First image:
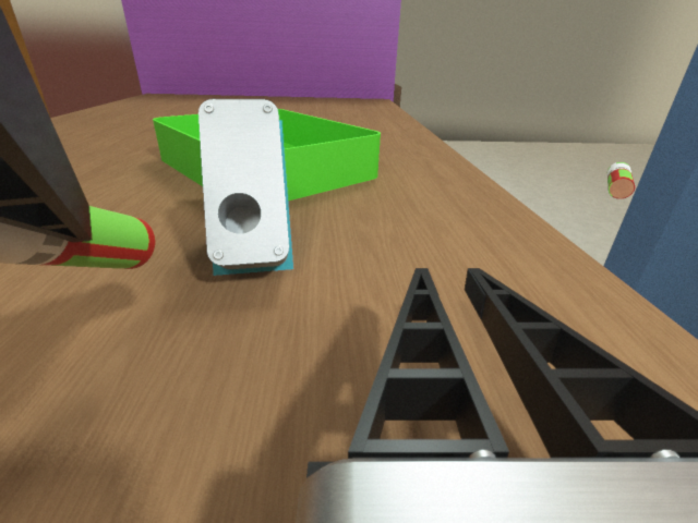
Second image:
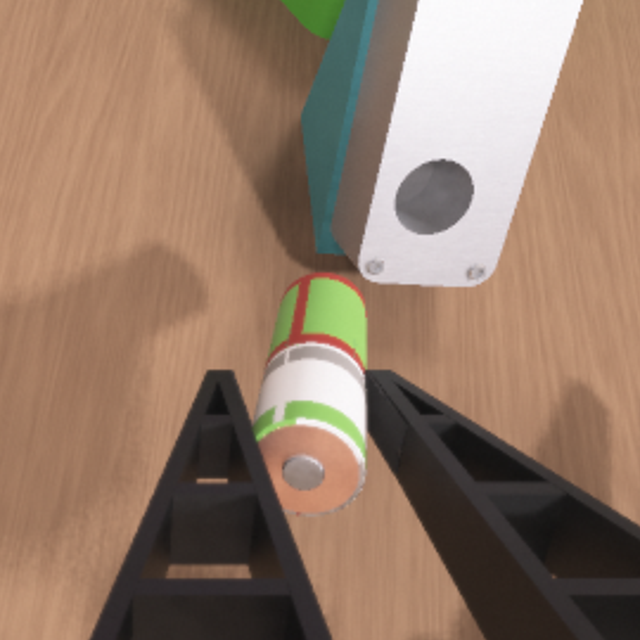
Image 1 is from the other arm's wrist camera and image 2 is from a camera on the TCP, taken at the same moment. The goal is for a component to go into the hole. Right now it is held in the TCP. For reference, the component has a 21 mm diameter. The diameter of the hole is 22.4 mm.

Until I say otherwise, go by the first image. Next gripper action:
Swing the component's tail end 16.9° right and 2.4° up in the image, pivoting on its tip. Move the component 37.4 mm right and 22.9 mm up in the image. Then slide it straight in.
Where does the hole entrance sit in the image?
(239, 213)
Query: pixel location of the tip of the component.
(131, 243)
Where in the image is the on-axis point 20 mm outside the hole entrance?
(235, 204)
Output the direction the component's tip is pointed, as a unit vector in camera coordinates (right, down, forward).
[0.11, 0.05, 0.99]
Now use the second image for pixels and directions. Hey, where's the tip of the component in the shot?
(321, 310)
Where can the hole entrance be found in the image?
(433, 198)
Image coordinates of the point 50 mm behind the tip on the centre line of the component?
(310, 412)
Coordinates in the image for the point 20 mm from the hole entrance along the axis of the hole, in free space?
(463, 220)
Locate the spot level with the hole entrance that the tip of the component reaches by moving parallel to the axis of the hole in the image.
(287, 253)
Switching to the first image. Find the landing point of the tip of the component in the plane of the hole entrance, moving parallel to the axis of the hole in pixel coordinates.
(162, 254)
